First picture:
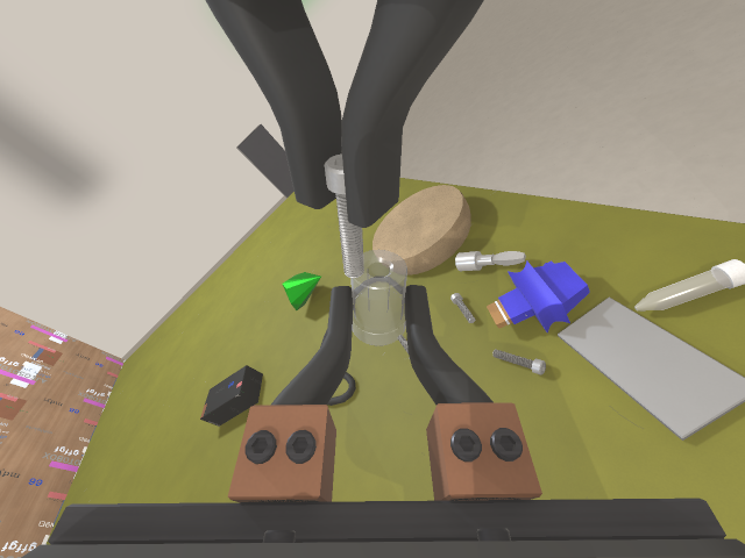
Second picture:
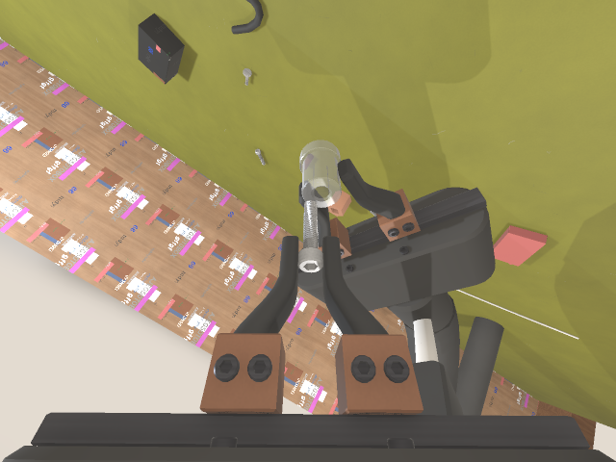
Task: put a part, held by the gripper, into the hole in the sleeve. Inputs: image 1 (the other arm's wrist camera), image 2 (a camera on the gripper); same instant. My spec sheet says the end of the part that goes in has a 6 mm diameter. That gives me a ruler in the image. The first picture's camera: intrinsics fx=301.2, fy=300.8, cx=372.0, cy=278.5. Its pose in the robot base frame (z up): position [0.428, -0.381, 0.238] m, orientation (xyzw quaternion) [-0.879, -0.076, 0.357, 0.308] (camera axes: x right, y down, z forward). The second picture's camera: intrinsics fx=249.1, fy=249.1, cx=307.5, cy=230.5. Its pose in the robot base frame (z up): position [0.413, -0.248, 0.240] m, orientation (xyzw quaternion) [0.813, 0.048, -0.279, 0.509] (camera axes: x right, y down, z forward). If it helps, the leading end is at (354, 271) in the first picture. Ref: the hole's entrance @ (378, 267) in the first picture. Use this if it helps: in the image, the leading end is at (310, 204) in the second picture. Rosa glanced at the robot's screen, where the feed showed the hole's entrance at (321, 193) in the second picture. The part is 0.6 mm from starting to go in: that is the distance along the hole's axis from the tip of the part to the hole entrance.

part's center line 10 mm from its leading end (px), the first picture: (352, 245)
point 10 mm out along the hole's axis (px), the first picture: (378, 241)
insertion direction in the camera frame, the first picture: [0.01, 0.70, 0.72]
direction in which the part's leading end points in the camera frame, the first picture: [0.01, 0.70, 0.72]
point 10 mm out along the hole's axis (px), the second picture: (322, 209)
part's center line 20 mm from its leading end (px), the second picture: (310, 239)
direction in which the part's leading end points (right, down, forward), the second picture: [0.00, -0.75, 0.66]
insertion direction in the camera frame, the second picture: [0.00, -0.75, 0.66]
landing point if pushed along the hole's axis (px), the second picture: (310, 203)
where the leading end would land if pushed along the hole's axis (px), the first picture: (354, 273)
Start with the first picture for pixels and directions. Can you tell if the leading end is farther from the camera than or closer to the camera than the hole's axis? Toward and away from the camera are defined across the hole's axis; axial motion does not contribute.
closer
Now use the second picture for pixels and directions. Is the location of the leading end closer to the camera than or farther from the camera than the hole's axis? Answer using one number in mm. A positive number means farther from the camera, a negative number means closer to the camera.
5.7
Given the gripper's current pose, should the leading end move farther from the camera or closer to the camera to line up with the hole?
closer
